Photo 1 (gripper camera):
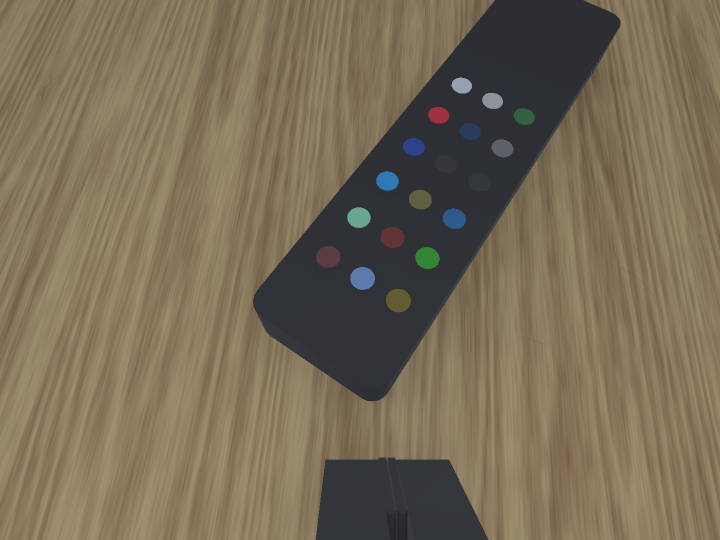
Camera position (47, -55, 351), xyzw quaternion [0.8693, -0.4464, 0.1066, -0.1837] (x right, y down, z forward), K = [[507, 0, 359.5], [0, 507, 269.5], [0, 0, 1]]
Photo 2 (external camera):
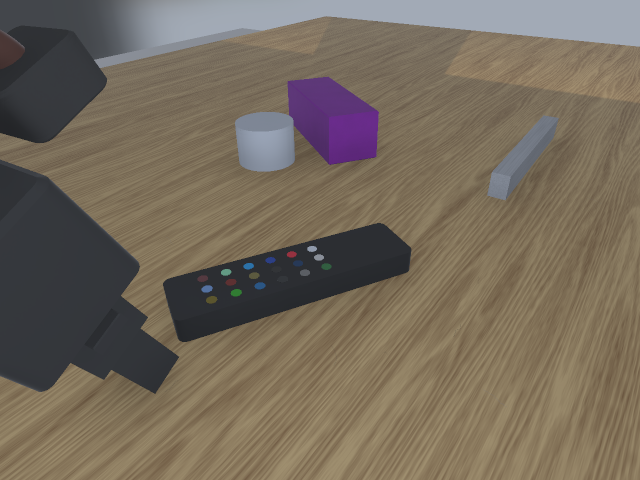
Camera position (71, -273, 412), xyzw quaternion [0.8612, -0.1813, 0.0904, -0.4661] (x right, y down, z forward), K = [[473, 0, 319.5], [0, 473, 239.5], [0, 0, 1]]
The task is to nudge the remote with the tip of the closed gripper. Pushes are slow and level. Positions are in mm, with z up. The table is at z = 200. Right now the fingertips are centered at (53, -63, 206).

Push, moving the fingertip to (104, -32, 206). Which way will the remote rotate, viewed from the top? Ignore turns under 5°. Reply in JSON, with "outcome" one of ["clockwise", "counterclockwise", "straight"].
{"outcome": "clockwise"}
